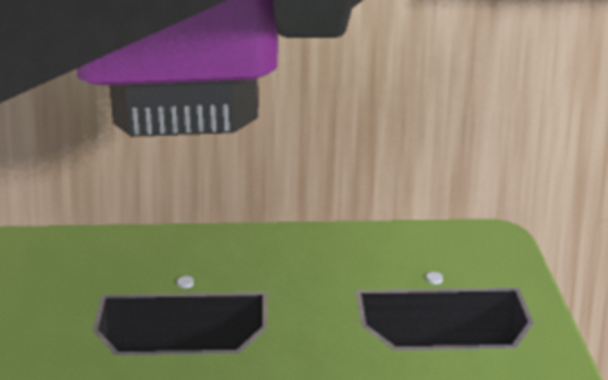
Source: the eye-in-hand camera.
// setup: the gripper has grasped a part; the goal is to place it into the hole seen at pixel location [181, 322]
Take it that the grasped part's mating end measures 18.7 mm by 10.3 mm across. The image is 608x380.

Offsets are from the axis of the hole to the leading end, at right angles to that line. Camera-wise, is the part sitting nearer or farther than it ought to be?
farther
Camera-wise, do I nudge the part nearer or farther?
nearer
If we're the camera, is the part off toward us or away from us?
away from us
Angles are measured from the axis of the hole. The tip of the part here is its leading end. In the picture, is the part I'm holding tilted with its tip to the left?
No
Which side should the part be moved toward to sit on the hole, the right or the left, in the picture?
left
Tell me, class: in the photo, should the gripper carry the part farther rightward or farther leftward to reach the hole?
It should carry it farther leftward.
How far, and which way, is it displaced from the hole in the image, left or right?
1 mm right
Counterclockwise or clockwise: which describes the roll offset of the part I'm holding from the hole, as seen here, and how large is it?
Clockwise, 2°.
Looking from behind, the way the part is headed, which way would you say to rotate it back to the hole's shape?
Counterclockwise.
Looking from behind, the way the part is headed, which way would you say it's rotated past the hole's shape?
Clockwise.
